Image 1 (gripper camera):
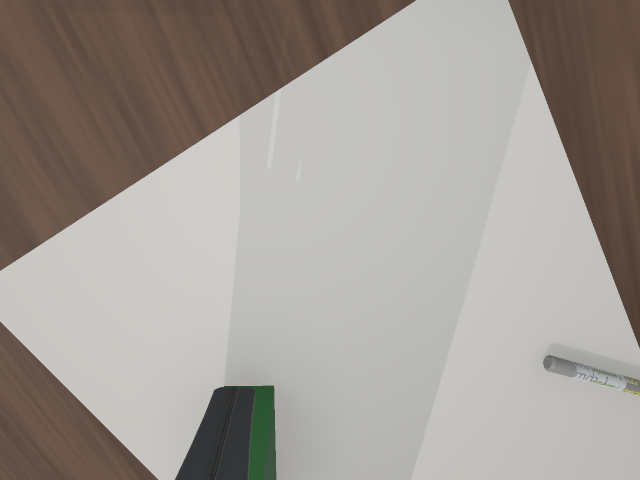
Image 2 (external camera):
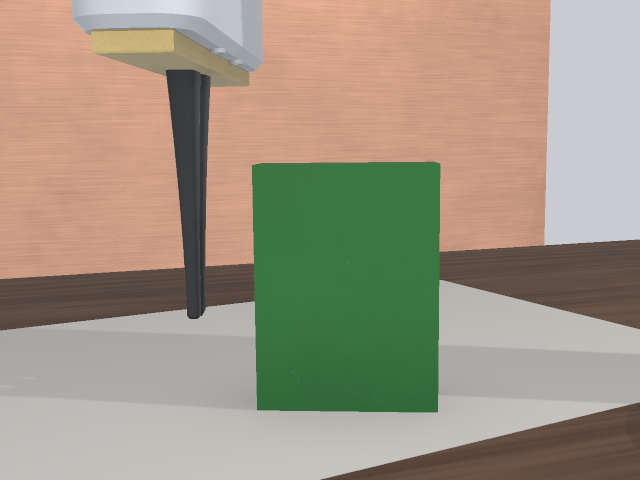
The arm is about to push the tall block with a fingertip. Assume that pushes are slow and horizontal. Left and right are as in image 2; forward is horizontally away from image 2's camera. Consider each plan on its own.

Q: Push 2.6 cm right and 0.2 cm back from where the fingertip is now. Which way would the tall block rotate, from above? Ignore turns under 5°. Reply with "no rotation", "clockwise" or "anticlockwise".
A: no rotation

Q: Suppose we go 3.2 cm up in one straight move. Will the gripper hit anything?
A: No

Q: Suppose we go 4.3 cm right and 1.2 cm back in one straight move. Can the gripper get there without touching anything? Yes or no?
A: No

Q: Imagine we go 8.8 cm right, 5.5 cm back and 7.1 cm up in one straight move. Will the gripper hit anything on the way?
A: Yes

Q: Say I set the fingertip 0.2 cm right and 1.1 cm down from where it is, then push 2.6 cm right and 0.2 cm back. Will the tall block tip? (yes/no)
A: no

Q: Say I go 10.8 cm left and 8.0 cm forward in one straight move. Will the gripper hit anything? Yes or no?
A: No
